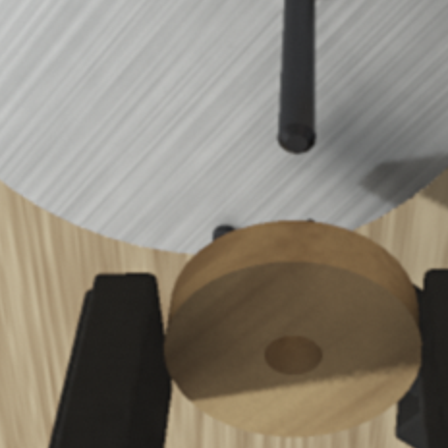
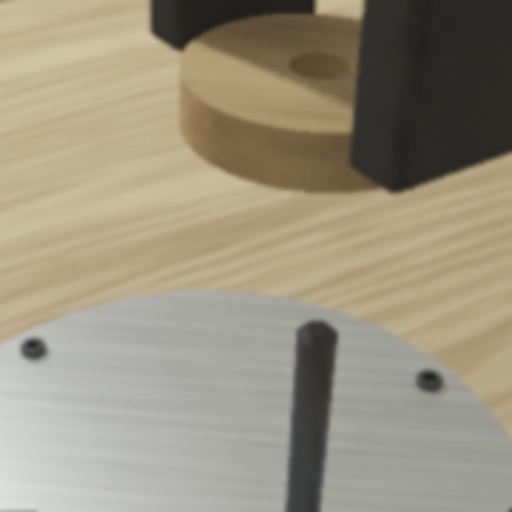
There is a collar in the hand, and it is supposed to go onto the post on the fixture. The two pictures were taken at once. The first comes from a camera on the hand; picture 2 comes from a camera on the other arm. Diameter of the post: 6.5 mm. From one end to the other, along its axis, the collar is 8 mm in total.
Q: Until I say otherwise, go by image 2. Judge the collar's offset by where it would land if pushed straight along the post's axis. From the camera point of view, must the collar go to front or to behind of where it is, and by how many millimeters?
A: To behind, 2 mm
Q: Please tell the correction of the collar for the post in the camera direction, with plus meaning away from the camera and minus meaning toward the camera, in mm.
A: +2 mm
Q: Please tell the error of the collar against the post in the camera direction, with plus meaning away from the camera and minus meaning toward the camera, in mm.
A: -2 mm
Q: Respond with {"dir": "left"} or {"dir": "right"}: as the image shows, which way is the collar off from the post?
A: {"dir": "left"}
